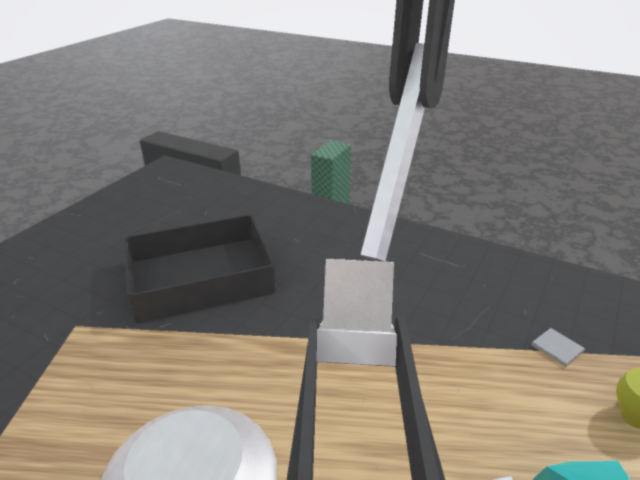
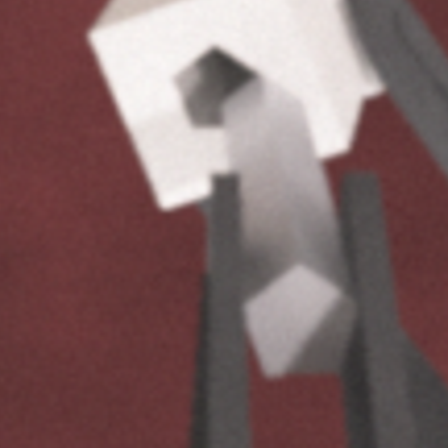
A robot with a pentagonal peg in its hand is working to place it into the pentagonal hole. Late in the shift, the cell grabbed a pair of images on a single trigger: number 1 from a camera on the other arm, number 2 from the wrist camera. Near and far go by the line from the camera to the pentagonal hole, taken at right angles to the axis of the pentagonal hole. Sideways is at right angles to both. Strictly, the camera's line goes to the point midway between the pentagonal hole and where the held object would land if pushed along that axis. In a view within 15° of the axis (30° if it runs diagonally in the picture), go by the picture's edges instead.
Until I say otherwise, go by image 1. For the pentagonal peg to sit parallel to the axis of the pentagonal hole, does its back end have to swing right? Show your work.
Leading end at x=371, y=257
50 mm back along its center line: x=414, y=95
If it were straight, that would be at x=379, y=86
The difference has a component of 35.7 px right
At about 3.42 px/mm, that's 35.7 / 3.42 = 10.4 mm
Its back end leans asin(10.4 / 50) = 12° that way, so its leading end points left
Final answer: no

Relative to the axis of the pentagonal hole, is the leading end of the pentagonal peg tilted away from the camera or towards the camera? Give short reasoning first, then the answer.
If it were straight, the pentagonal peg would be seen about 90° from end-on
It's seen about 94° from end-on
Its back end leans 94 - 90 = 4° away from the camera, so its leading end points towards the camera
Final answer: towards

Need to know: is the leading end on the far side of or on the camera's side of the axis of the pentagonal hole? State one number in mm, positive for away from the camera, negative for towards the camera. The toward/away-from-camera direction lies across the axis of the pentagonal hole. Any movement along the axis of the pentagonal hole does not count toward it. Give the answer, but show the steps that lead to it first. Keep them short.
Image 1: leading end at x=371, y=257, pentagonal hole at x=359, y=260
Image 2: leading end at x=263, y=114, pentagonal hole at x=218, y=91
Let g be the gap along the axis, d the offset away from image 1's camera, and s the offset to the right in image 1
s ≈ 3.4 mm
In image 1 it looks 1.0 mm out along the axis: 1.0 g + 0.01 d = 1.0
In image 2 it looks 4.7 mm across the axis (right is positive): -0.71 d + 0.7 s = 4.7
Solving: g = 1.0 mm, d = -3.3 mm
Final answer: -3.3
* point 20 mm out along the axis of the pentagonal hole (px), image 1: x=362, y=193
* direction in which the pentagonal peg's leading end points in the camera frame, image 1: [-0.26, 0.96, -0.08]
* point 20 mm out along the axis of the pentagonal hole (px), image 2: x=182, y=168
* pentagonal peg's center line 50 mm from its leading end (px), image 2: x=289, y=261
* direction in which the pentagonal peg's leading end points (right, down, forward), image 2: [-0.02, -0.10, 0.99]
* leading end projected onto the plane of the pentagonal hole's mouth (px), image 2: x=264, y=111
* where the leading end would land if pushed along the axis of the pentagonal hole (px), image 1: x=371, y=261

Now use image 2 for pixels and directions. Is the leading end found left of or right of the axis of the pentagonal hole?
right
